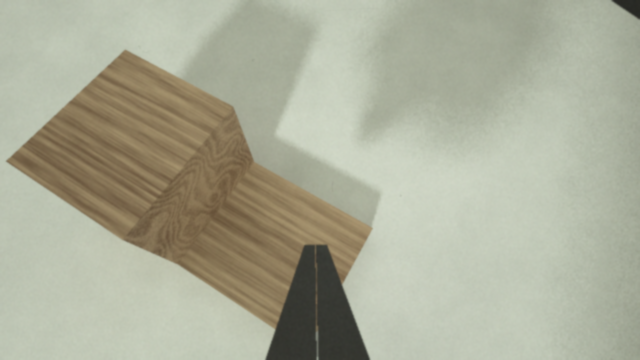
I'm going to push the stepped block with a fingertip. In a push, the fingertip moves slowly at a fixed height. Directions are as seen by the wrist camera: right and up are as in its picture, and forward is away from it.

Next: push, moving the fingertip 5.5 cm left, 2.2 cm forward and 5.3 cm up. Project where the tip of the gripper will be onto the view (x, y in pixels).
(184, 112)

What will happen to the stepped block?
It slides, and turns counterclockwise by about 25° (seen from above).
